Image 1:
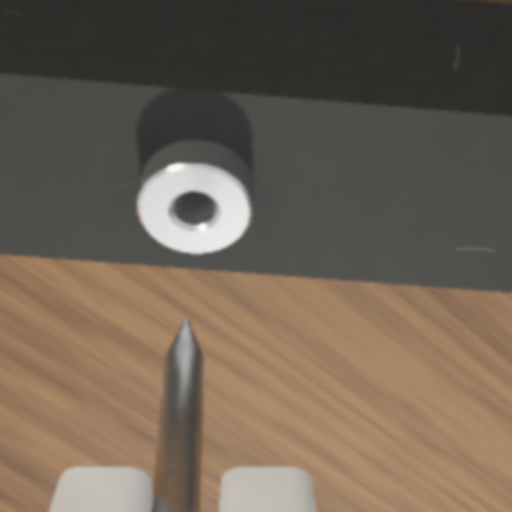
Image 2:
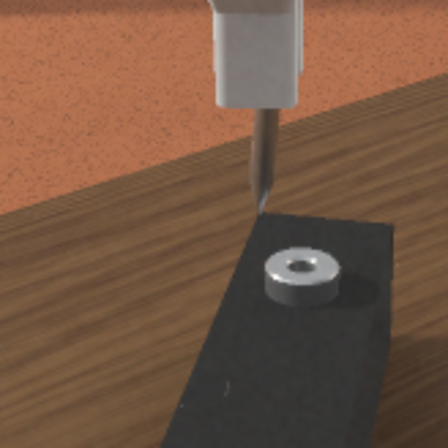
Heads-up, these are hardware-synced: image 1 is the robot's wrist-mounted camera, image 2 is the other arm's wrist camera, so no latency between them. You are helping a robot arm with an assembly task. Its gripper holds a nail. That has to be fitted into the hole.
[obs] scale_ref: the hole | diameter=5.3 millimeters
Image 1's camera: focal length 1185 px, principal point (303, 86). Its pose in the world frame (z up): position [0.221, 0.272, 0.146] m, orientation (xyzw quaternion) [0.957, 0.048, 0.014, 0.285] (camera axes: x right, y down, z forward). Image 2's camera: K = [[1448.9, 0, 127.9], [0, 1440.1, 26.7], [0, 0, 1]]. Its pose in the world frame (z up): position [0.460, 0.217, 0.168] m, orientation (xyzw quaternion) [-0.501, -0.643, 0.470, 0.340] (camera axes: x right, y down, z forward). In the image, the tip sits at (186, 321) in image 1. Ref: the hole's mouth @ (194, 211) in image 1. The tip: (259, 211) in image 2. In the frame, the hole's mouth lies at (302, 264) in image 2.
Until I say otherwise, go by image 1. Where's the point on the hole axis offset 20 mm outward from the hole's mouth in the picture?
(180, 329)
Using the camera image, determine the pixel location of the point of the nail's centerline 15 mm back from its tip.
(181, 412)
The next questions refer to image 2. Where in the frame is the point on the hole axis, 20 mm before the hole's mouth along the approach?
(302, 169)
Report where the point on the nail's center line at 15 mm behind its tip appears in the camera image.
(264, 141)
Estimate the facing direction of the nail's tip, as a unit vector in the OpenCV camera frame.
[-0.03, 0.92, 0.39]
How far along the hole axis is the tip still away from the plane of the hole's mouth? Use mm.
11 mm
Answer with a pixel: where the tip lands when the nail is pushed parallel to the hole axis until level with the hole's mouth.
(259, 261)
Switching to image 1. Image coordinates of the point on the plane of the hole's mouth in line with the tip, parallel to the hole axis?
(193, 261)
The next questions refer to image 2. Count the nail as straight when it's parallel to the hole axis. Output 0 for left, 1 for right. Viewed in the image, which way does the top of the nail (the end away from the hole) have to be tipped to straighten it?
0
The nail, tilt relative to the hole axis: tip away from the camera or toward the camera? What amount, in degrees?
3° away
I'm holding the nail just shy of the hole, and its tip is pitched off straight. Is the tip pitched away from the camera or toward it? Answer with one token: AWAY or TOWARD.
AWAY
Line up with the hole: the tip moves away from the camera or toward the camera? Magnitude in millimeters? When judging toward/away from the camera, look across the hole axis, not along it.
1 mm toward
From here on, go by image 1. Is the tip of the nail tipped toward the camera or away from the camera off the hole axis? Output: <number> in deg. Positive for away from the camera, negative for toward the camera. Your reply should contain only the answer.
5
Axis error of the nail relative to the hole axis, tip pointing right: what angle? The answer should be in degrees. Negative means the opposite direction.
-2
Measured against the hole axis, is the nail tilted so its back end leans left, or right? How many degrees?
2° right
